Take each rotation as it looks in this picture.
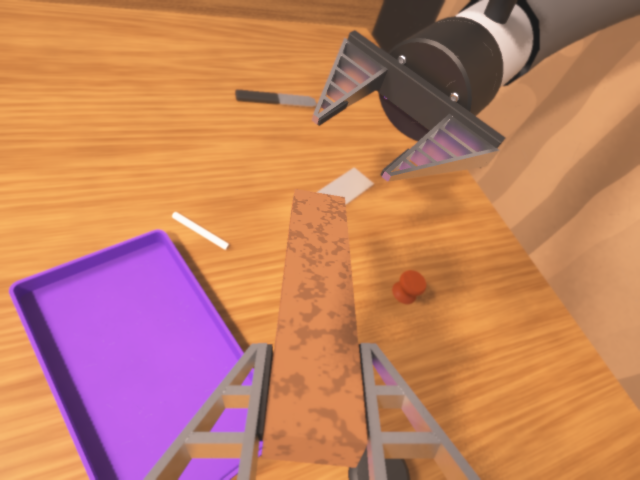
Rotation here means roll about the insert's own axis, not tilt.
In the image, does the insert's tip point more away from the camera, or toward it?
Away
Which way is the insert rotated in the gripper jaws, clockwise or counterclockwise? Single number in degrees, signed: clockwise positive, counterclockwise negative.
11
